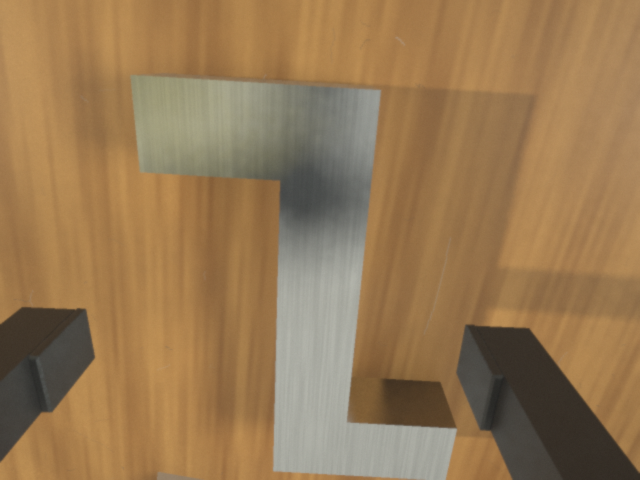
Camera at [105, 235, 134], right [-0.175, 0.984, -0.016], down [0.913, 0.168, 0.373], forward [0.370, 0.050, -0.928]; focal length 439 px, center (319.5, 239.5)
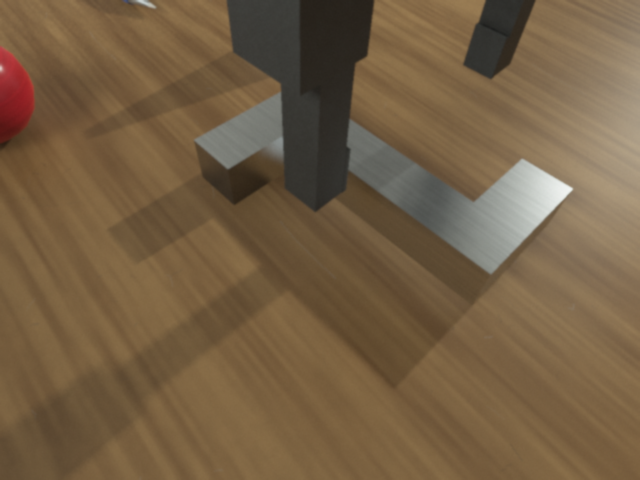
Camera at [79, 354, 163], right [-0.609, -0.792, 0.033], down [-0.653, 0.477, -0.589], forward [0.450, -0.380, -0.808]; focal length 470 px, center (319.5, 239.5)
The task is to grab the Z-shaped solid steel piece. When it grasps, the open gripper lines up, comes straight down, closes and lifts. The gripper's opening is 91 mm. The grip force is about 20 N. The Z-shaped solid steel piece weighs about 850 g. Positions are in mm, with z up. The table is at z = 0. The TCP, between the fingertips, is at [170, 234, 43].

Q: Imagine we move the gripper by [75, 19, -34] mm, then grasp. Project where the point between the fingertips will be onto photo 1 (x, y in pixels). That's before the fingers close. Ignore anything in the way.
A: [307, 458]

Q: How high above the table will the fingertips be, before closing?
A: 10 mm

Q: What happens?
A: A finger hits the Z-shaped solid steel piece on the way in.

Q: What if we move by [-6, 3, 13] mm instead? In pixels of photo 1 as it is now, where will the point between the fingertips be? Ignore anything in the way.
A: [287, 356]

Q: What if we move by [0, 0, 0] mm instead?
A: [275, 340]
